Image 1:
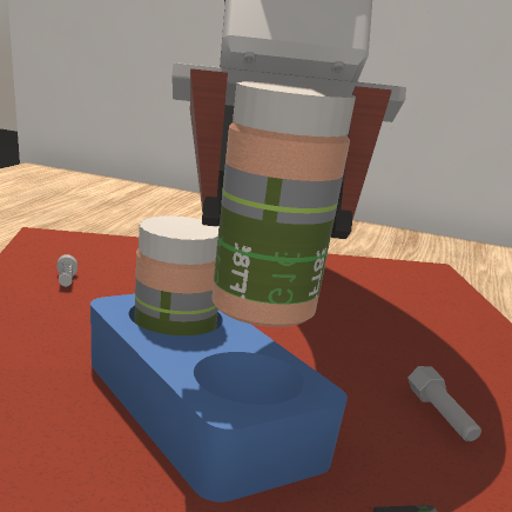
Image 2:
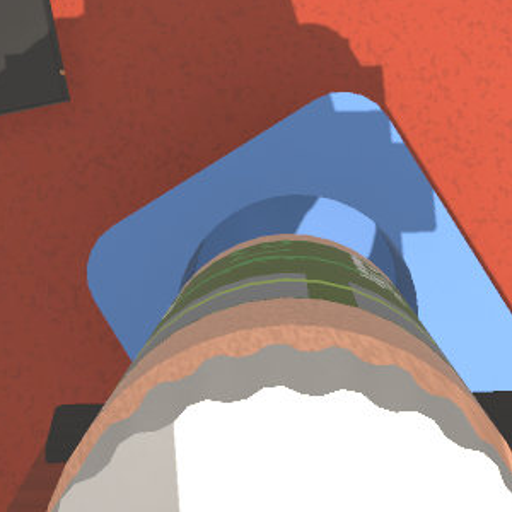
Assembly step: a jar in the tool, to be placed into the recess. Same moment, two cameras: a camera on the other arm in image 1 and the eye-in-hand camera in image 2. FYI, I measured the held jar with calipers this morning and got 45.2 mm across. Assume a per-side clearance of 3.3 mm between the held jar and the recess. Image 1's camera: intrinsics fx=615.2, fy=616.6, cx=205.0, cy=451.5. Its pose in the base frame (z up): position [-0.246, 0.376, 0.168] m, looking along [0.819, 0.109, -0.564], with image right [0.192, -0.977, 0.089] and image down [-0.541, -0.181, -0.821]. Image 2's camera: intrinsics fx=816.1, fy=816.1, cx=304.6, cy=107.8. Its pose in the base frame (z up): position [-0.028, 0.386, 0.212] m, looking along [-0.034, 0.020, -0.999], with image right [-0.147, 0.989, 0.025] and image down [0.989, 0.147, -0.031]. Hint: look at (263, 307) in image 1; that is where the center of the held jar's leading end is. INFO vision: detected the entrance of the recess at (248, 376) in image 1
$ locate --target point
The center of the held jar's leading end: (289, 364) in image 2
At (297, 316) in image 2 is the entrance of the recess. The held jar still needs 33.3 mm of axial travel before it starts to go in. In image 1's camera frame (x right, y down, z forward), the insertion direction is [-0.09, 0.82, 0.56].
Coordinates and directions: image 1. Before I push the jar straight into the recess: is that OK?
Yes. It's lined up and straight, so push it straight in.
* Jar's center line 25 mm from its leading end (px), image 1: (271, 249)
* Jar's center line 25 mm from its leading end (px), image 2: (290, 414)
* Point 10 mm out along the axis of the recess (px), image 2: (298, 327)
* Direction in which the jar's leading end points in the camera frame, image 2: [-0.02, 0.03, 1.00]
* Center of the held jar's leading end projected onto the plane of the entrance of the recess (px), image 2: (288, 319)
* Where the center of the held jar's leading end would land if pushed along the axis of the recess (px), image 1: (252, 376)
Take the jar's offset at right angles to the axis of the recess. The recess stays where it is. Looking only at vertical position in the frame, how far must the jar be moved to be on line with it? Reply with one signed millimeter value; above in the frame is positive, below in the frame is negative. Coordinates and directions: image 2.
+0.7 mm
